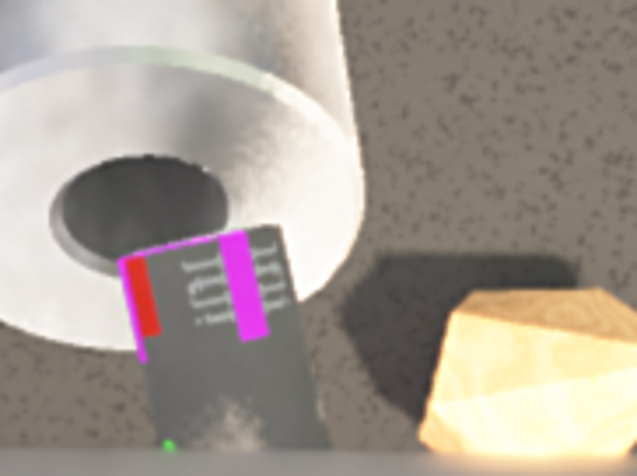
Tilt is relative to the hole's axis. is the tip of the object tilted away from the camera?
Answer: no
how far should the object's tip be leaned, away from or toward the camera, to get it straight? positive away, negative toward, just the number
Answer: +38°
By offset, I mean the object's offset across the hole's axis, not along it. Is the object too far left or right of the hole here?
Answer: right
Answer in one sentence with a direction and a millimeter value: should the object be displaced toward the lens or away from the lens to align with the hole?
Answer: It should be displaced 6.0 mm away from the lens.
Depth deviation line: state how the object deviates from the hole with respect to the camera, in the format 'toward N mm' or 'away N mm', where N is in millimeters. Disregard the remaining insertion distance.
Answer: toward 6.0 mm
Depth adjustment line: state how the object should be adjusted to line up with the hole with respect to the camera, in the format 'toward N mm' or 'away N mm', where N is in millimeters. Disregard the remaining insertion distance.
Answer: away 6.0 mm
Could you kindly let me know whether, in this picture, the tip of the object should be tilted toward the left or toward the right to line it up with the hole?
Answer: The tip should be tilted toward the right.
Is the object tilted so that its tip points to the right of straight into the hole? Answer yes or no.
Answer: no
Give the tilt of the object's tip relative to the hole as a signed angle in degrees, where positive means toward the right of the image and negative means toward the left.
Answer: -11°
